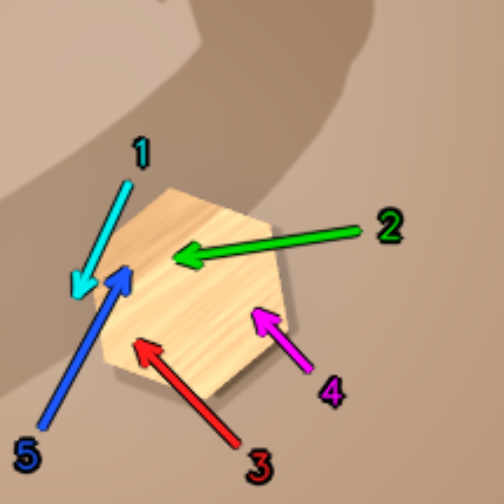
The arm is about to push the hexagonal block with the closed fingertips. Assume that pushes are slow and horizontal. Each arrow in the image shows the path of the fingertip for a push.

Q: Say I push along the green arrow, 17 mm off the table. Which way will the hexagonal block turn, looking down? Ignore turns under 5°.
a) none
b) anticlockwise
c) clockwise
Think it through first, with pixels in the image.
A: The push goes from (357, 231) to (178, 258).
In the image, it goes mostly left.
The center of mass is at (189, 292).
The push's line passes above the center of mass.
Pushing left, above the center of mass, turns it counterclockwise.
Answer: b
